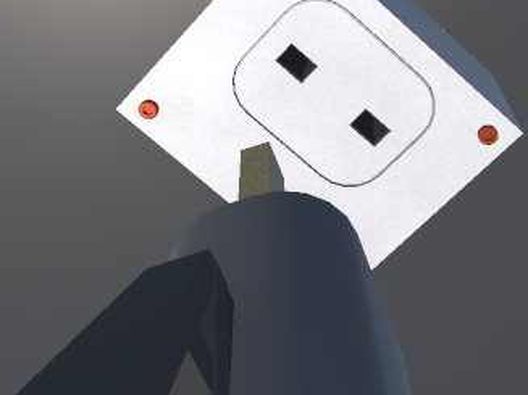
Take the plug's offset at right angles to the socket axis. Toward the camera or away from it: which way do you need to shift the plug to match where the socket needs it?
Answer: Away
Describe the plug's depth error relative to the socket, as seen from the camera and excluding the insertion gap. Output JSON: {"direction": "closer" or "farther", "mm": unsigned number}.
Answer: {"direction": "closer", "mm": 1.0}
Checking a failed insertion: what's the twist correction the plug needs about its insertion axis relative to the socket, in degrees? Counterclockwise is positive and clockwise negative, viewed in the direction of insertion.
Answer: 30°
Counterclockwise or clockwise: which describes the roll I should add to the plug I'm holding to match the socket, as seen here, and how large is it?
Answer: Counterclockwise, 30°.
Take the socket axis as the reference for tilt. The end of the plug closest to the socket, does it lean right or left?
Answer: It leans left.
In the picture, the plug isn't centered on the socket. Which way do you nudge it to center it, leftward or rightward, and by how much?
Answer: Rightward, 3.9 mm
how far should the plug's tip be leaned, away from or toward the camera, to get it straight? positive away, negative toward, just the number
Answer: +5°
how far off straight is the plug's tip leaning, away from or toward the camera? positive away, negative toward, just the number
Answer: -5°
